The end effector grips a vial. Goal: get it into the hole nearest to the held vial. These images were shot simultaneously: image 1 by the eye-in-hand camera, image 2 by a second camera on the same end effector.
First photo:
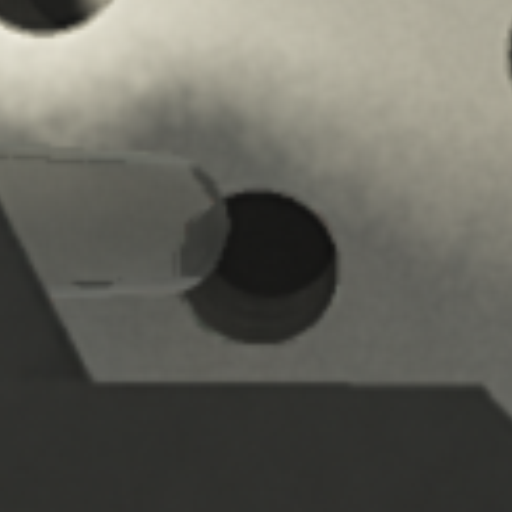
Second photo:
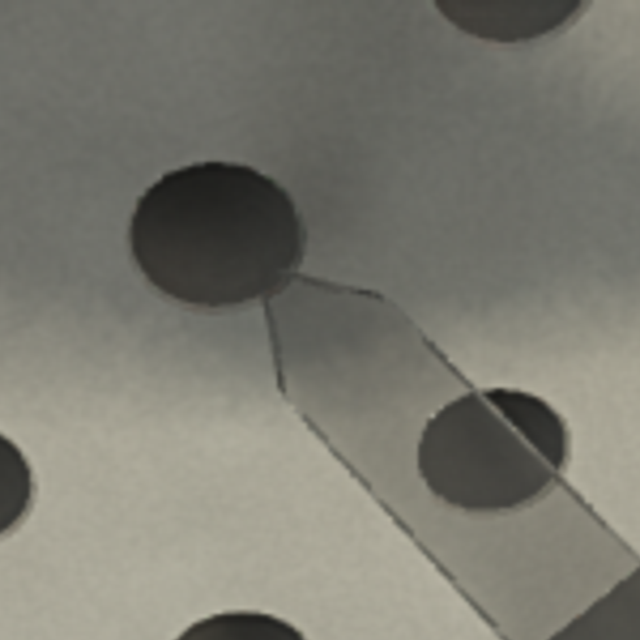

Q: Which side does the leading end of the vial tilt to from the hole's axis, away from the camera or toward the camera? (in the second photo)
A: toward
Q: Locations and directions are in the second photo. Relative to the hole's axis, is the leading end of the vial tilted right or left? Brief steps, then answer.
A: Leading end at (276, 285)
30 mm back along its center line: (482, 504)
If it were straight, that would be at (333, 535)
The difference has a component of 153.5 px right
At about 14.11 px/mm, that's 153.5 / 14.11 = 10.9 mm
Its back end leans asin(10.9 / 30) = 21° that way, so its leading end points left
Answer: left
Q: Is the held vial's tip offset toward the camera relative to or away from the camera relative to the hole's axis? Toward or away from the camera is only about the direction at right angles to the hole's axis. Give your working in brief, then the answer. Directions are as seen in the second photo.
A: Leading end at (276, 285), hole at (216, 239)
Gap along the axis ≈ 2.1 mm
Pushed straight in, it lands at (273, 270)
Its miss has a component of 39.4 px away from the camera
Scale that way ≈ 11.21 px/mm
Offset = 39.4 / 11.21 = 3.5 mm
Answer: away
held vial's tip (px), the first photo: (212, 224)
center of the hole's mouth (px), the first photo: (258, 268)
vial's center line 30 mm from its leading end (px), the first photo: (43, 222)
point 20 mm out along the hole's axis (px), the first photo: (251, 290)
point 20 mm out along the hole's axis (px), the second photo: (249, 399)
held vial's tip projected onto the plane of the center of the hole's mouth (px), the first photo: (213, 222)
